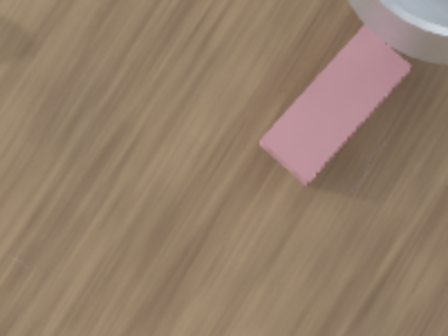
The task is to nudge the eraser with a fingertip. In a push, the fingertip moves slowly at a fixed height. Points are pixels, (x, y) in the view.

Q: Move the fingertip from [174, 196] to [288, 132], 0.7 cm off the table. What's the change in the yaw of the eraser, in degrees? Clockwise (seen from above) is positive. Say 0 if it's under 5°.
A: 0
